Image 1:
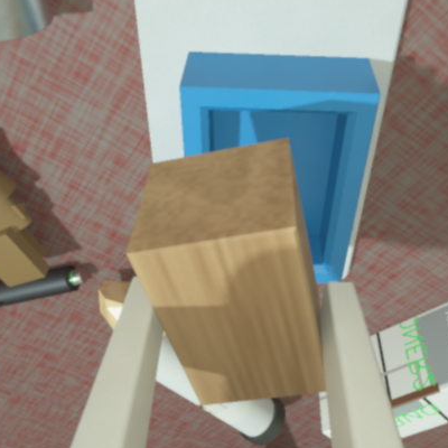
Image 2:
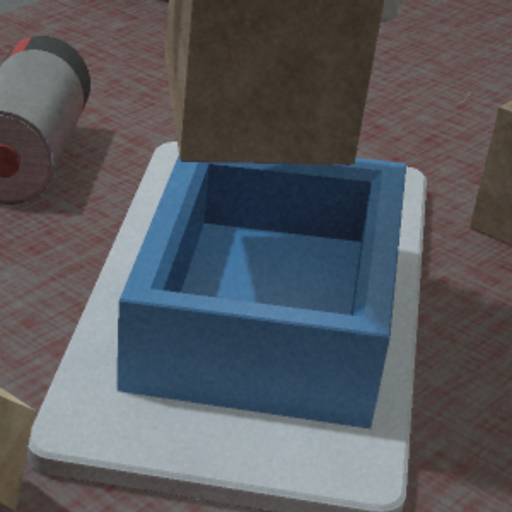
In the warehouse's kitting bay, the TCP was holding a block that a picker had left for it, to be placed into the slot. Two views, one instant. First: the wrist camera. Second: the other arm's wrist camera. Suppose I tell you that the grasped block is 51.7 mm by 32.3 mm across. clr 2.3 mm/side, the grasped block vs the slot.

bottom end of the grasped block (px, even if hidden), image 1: (243, 234)
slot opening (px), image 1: (272, 200)
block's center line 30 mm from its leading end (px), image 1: (241, 322)
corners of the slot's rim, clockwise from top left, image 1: (207, 113), (348, 118), (322, 269), (212, 265)
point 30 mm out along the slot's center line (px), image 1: (272, 273)
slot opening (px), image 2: (274, 225)
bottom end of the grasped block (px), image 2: (251, 109)
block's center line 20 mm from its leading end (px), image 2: (263, 6)
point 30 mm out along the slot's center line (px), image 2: (291, 85)
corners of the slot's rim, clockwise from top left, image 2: (209, 155), (373, 173), (354, 309), (162, 284)
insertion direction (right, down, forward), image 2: [0.00, 0.74, 0.67]
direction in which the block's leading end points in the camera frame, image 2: [-0.02, 0.76, 0.65]
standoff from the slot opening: 22.0 mm
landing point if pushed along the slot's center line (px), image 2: (241, 207)
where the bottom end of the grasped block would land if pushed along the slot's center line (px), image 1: (246, 183)
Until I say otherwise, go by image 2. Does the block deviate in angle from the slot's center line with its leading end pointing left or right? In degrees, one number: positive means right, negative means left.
-1
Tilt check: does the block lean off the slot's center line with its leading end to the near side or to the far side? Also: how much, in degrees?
near side, 2°
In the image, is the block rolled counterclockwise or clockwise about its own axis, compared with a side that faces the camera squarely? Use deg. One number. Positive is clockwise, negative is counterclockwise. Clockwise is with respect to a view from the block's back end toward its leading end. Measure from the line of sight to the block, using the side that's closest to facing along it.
-9
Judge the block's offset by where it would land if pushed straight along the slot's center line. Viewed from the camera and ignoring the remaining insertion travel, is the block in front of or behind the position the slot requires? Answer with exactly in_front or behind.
behind
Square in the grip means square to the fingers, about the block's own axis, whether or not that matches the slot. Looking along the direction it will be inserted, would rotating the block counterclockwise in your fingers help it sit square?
No
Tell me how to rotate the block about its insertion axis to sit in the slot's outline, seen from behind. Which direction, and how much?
Clockwise, 14 degrees
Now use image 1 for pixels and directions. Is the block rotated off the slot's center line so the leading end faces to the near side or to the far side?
far side
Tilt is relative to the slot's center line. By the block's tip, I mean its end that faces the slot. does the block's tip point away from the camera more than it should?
yes
